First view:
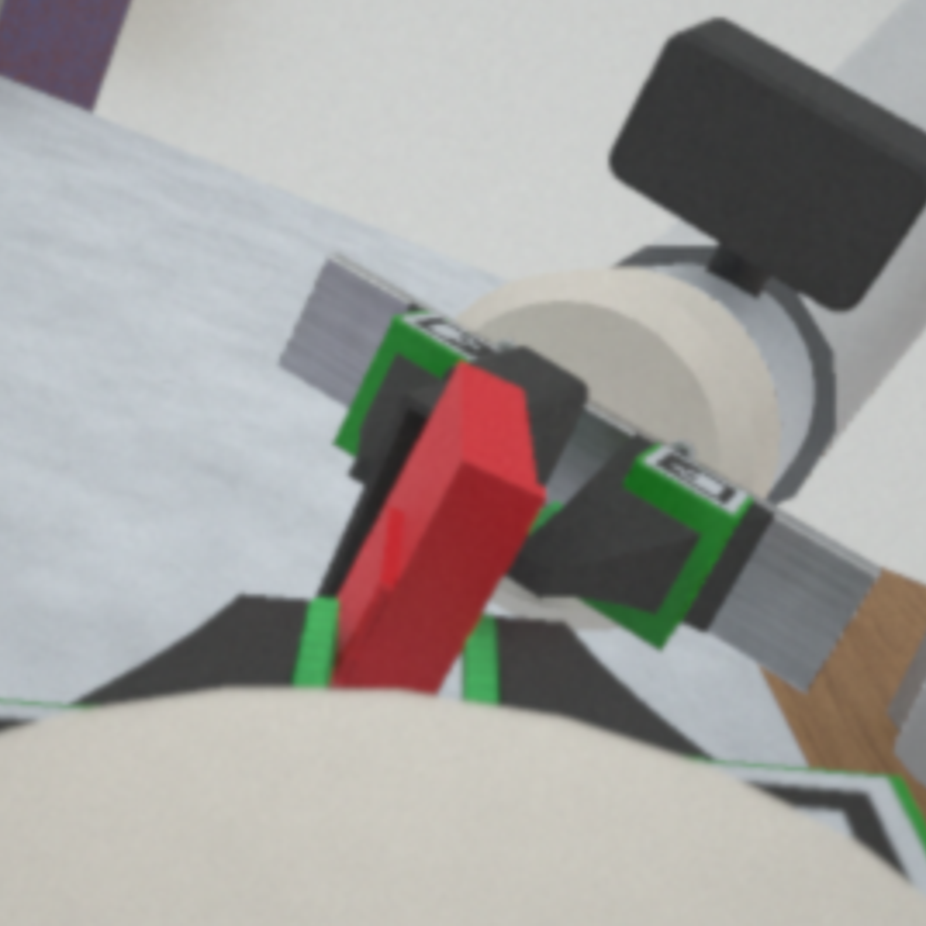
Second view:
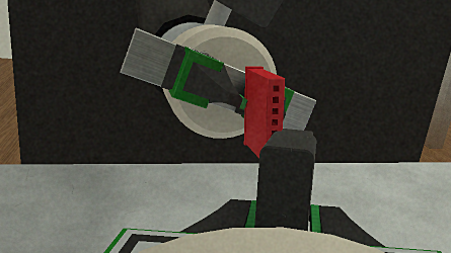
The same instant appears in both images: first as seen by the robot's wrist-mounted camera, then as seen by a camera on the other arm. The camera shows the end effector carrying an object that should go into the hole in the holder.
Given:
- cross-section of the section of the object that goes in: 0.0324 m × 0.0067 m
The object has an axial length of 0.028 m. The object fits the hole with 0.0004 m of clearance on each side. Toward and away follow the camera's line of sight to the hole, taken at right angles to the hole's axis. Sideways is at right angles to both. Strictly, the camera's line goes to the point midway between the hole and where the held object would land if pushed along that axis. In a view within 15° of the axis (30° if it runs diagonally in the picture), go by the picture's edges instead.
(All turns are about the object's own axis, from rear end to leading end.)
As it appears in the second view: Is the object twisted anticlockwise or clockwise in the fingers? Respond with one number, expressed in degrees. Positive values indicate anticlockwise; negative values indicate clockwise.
21
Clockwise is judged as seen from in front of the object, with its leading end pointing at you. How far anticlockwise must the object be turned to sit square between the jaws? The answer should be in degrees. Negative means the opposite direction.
-21
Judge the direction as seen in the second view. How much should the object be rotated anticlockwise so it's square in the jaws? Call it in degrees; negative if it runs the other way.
-21
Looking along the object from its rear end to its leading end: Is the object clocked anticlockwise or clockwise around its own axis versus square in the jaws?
Clockwise
